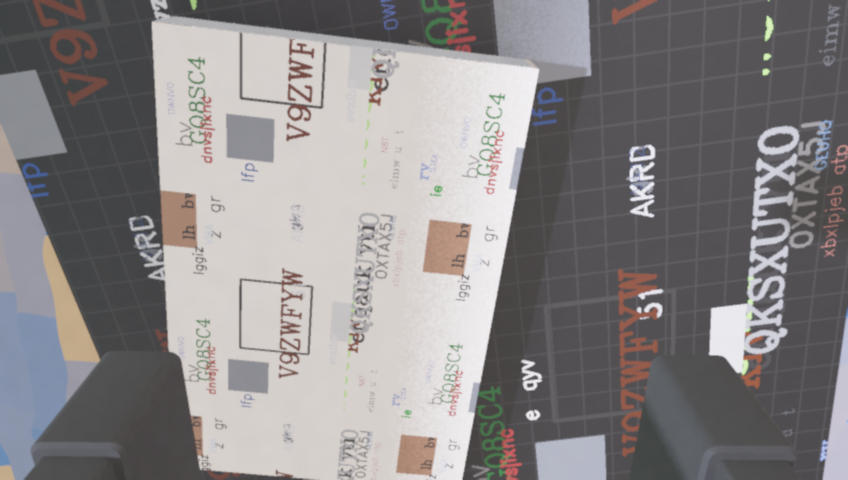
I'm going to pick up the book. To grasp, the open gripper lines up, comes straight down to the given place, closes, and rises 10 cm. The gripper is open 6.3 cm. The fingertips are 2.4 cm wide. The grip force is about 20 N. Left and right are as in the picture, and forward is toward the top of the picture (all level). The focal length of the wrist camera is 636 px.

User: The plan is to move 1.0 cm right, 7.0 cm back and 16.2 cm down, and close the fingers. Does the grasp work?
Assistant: No
